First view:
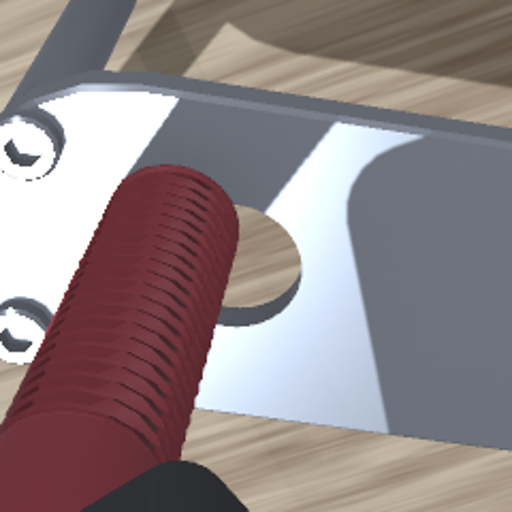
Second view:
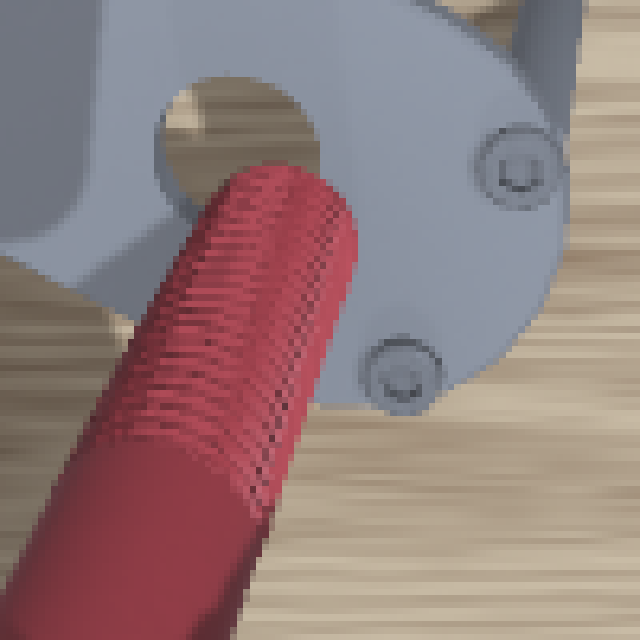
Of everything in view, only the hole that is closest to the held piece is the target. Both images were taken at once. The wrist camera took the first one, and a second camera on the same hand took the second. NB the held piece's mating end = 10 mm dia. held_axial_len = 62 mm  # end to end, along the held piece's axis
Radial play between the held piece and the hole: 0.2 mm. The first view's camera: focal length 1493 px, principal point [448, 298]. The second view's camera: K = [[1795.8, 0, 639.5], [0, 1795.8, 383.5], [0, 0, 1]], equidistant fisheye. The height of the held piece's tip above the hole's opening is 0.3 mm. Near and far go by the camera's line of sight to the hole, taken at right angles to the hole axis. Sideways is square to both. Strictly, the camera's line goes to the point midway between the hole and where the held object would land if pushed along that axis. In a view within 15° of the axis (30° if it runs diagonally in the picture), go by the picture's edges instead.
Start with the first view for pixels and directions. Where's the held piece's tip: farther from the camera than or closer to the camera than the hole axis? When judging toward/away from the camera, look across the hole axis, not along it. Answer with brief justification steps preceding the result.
The first view: tip at [173, 224], hole at [231, 267]
The second view: tip at [280, 236], hole at [235, 158]
Let g be the gap along the axis, d the offset away from the first view's camera, and s the offset to the right in the first view
s ≈ -4.8 mm
In the first view it looks -2.1 mm out along the axis: 0.5 g + 0.87 d + 0.04 s = -2.1
In the second view it looks 2.5 mm out along the axis: 0.39 g - 0.92 d - 0.02 s = 2.5
Solving: g = 0.4 mm, d = -2.4 mm
So: Closer

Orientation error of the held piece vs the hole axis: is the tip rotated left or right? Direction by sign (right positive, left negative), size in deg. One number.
2

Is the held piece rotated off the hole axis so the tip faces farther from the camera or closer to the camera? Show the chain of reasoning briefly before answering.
If it were straight, the held piece would be seen about 29° from end-on
It's seen about 27° from end-on
Its back end leans 29 - 27 = 2° closer to the camera, so its tip points farther from the camera
So: Farther

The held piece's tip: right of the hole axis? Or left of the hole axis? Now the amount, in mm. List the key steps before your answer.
Tip at [173, 224], hole at [231, 267]
Gap along the axis ≈ 0.3 mm
Pushed straight in, it lands at [174, 222]
Its miss has a component of 67.0 px left
Scale that way ≈ 13.82 px/mm
Offset = 67.0 / 13.82 = 4.8 mm
So: Left, 4.8 mm
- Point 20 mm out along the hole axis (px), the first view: [197, 423]
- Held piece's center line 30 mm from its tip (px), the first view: [85, 459]
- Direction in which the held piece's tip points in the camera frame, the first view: [0.00, -0.48, 0.88]
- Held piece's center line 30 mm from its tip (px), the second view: [165, 501]
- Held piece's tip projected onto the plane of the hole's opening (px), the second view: [281, 234]
